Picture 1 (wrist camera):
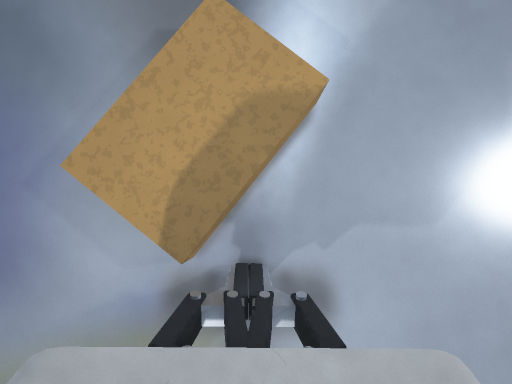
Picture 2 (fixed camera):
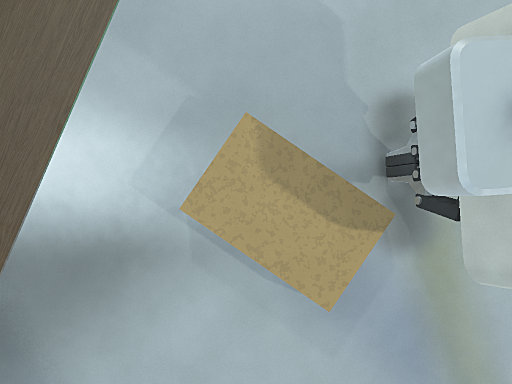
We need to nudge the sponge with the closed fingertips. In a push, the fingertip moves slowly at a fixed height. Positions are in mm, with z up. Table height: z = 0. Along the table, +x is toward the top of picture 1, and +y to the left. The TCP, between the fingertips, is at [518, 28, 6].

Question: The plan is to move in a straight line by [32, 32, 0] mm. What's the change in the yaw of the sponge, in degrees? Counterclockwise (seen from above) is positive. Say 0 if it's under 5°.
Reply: -19

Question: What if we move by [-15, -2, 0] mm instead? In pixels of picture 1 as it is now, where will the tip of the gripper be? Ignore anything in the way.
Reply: [253, 306]
